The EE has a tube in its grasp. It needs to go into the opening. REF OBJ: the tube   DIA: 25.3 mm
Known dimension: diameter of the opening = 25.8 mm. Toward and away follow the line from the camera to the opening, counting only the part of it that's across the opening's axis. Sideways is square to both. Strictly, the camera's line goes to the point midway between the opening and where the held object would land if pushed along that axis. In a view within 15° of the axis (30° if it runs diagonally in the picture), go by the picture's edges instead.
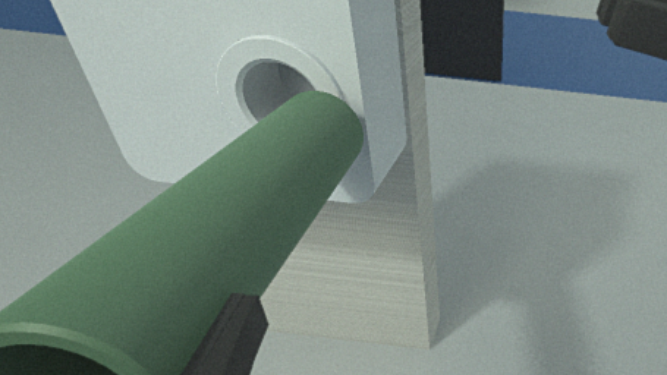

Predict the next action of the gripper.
Swing the tube's rear end 10 deg away from the camera, pivoting on its tip. Move the tube 13 mm up in the image and 8 mm away from the camera. Then push it straight in.

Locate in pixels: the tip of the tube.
(322, 131)

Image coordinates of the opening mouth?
(281, 104)

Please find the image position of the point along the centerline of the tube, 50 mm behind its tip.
(258, 198)

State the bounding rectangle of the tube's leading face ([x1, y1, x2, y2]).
[280, 90, 363, 169]

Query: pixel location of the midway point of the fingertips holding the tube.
(158, 305)

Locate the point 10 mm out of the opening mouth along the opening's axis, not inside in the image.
(265, 116)

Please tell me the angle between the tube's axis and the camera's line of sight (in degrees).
26 deg

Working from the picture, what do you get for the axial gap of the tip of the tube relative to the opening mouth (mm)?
6 mm

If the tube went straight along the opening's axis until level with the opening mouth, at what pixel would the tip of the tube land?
(329, 124)
